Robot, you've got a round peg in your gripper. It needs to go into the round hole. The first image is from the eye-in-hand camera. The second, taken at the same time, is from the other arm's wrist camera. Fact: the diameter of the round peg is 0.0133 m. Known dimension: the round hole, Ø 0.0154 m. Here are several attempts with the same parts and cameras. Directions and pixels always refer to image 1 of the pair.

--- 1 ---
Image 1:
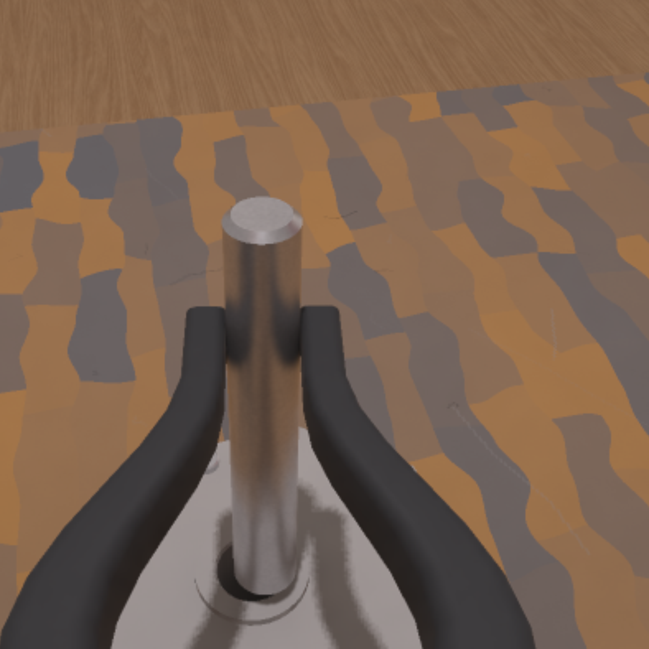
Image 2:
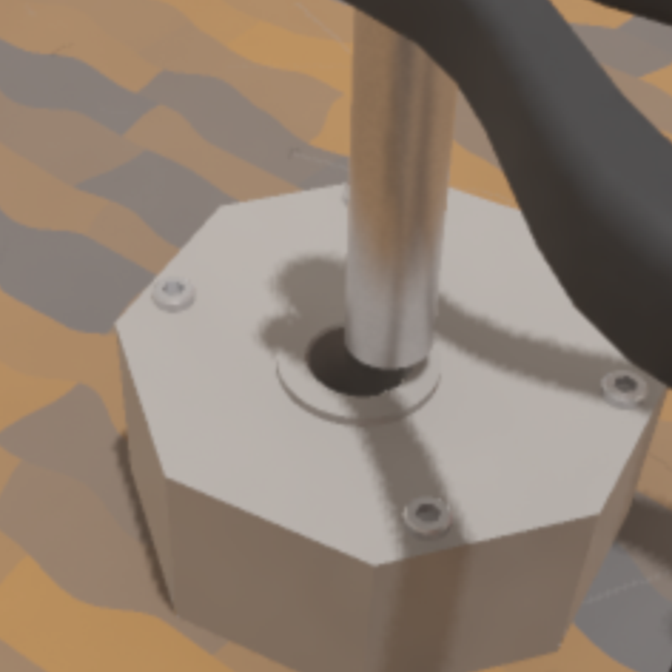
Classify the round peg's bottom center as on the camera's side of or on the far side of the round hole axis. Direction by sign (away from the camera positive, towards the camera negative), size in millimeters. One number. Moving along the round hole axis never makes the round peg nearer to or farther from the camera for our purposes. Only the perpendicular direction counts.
-3.2
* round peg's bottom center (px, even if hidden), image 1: (265, 572)
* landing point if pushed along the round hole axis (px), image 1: (265, 580)
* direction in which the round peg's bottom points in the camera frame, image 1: [0.01, 0.84, 0.54]
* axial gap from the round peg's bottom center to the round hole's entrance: 3.0 mm

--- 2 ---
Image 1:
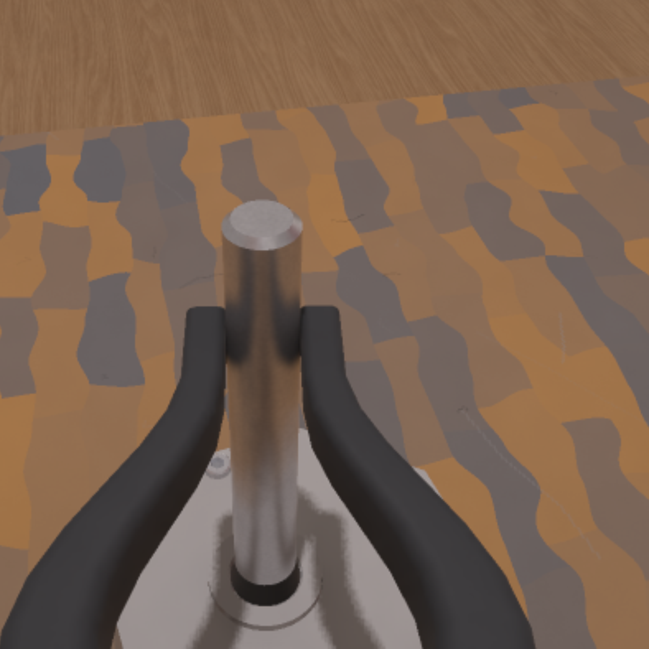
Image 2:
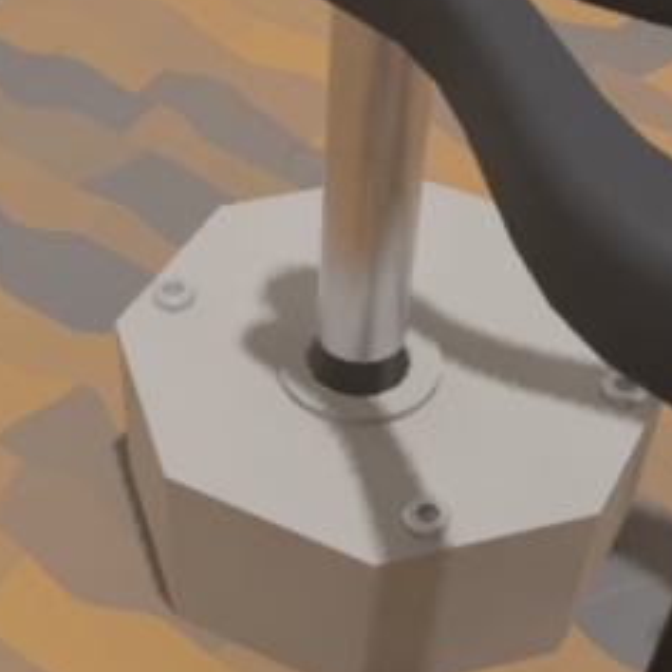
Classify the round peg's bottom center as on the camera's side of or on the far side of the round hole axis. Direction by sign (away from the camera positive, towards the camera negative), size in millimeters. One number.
0.0
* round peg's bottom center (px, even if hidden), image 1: (265, 561)
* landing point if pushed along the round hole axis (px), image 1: (265, 573)
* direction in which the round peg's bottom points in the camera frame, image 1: [0.01, 0.82, 0.58]
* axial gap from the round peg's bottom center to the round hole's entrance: 4.1 mm

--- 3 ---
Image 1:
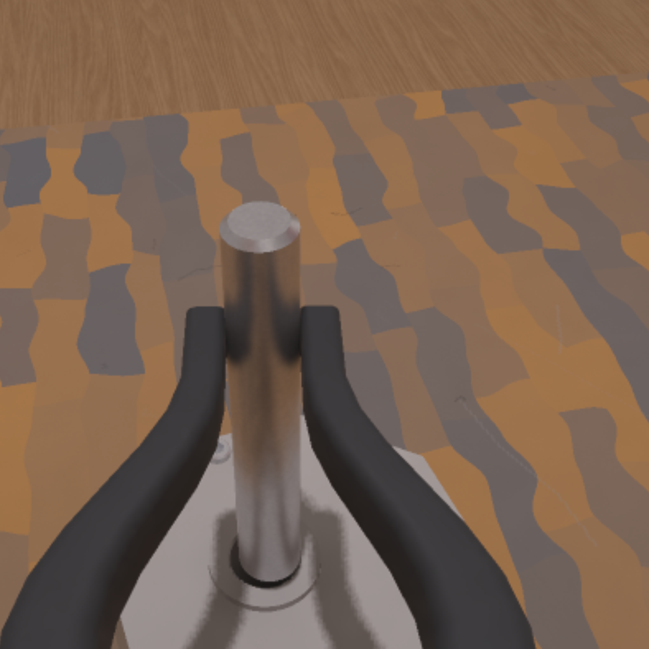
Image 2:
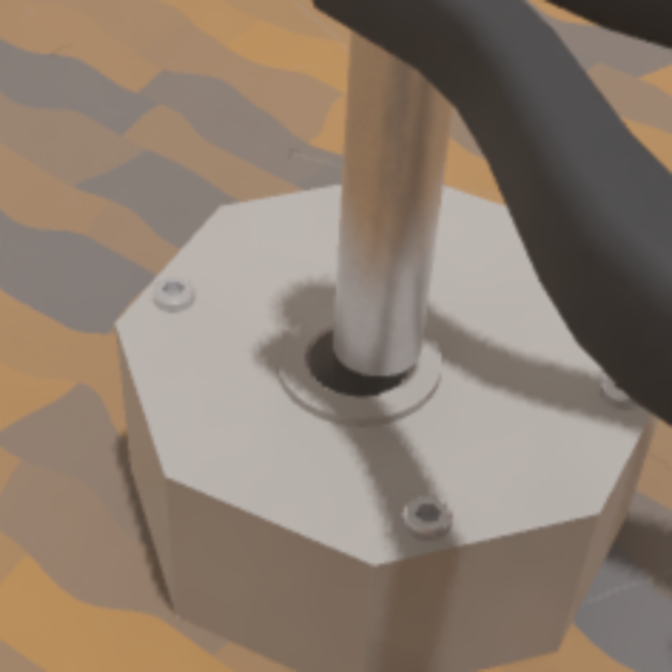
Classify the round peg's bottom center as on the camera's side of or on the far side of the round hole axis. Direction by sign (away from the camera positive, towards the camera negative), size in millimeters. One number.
-2.4
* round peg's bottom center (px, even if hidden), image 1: (269, 557)
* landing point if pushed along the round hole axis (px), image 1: (269, 565)
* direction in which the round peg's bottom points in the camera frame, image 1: [0.03, 0.81, 0.59]
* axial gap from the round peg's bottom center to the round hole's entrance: 2.6 mm
